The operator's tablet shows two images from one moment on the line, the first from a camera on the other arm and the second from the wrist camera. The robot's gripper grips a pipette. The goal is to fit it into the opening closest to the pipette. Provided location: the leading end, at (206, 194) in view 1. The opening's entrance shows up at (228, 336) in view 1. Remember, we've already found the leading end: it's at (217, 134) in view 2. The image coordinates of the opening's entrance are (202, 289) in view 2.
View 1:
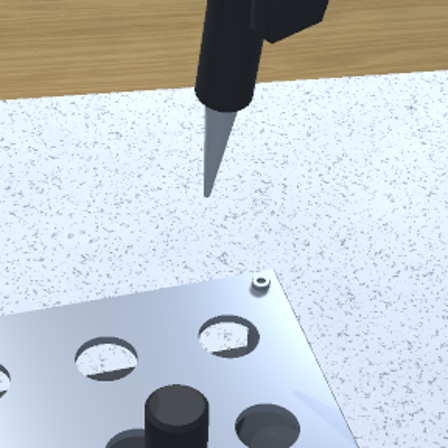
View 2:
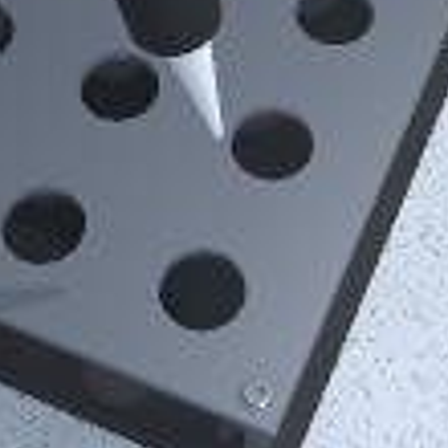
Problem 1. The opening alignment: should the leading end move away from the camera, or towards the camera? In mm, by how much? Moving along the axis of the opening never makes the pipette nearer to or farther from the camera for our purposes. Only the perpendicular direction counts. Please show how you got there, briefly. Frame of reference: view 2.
View 2: leading end at (217, 134), opening at (202, 289)
View 1: leading end at (206, 194), opening at (228, 336)
Let g be the gap along the axis, d the offset away from view 2's camera, and s the offset to the right in view 2
s ≈ 4.2 mm
In view 2 it looks 22.7 mm out along the axis: 0.37 g + 0.93 d - 0.02 s = 22.7
In view 1 it looks 32.2 mm out along the axis: 0.71 g - 0.52 d + 0.48 s = 32.2
Solving: g = 46.8 mm, d = 5.9 mm
Answer: towards, 5.9 mm

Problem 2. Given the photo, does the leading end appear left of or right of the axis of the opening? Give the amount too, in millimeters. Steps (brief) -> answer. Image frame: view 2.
Leading end at (217, 134), opening at (202, 289)
Gap along the axis ≈ 46.9 mm
Pushed straight in, it lands at (223, 257)
Its miss has a component of 23.4 px right
Scale that way ≈ 5.57 px/mm
Offset = 23.4 / 5.57 = 4.2 mm
Answer: right, 4.2 mm

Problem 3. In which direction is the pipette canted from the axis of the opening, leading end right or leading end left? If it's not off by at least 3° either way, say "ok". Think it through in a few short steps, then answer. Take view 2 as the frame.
Leading end at (217, 134)
30 mm back along its center line: (177, 23)
If it were straight, that would be at (211, 24)
The difference has a component of 34.4 px left
At about 7.73 px/mm, that's 34.4 / 7.73 = 4.5 mm
Its tail end leans asin(4.5 / 30) = 9° that way, so its leading end points right
Answer: right

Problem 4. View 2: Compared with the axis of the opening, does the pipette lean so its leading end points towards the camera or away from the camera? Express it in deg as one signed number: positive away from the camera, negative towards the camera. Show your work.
Leading end at (217, 134)
30 mm back along its center line: (177, 23)
If it were straight, that would be at (211, 24)
The difference has a component of 5.1 px away from the camera
At about 6.5 px/mm, that's 5.1 / 6.5 = 0.8 mm
Its tail end leans asin(0.8 / 30) = 2° that way, so its leading end points towards the camera
Answer: -2
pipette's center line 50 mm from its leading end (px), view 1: (235, 23)
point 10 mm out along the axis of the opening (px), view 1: (230, 308)
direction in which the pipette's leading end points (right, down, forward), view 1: [-0.13, 0.61, 0.78]
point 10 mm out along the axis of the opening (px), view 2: (200, 267)
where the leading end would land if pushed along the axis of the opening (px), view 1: (200, 338)

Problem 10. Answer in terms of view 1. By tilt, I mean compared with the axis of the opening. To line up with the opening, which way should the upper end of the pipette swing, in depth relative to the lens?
Away from the lens

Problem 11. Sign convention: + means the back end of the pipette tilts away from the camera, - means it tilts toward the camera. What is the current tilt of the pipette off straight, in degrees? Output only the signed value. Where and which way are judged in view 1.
-7
